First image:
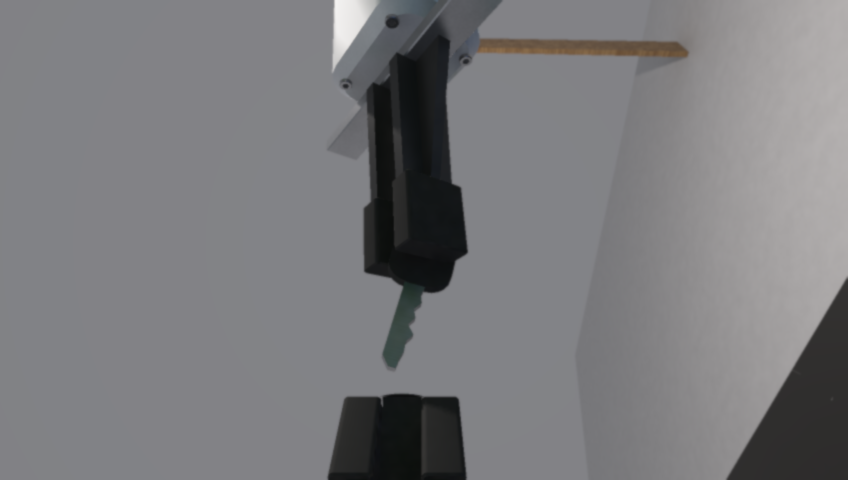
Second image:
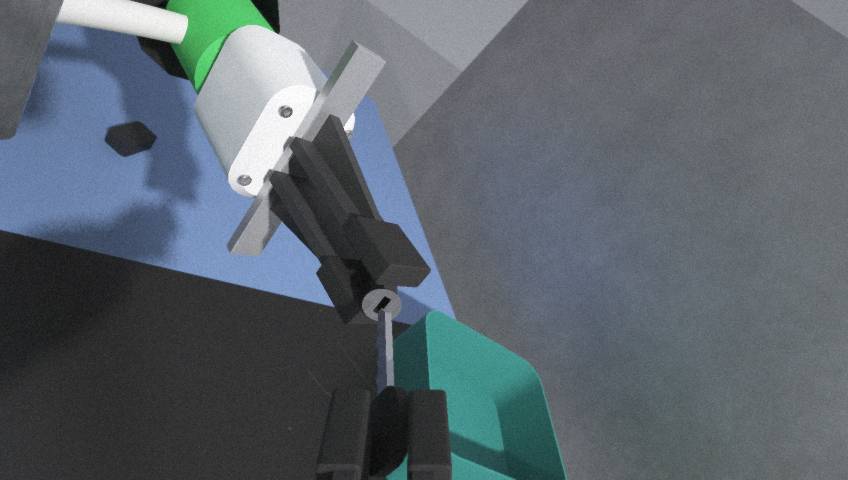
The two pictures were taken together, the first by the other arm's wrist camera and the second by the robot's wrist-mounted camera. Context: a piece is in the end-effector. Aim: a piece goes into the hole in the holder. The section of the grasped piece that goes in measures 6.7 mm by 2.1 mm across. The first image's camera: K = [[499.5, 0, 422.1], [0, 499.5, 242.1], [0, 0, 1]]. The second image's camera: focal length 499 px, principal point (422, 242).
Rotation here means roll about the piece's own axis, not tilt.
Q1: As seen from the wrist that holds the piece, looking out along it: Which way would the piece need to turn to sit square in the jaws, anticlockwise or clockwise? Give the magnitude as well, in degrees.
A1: 28° anticlockwise

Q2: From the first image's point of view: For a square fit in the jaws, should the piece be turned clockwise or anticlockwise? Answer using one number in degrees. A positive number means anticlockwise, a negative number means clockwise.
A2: -28

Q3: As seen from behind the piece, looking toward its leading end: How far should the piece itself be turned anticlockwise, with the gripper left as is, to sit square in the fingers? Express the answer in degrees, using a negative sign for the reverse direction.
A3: 28

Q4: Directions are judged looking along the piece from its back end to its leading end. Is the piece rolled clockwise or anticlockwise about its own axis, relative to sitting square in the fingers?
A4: clockwise
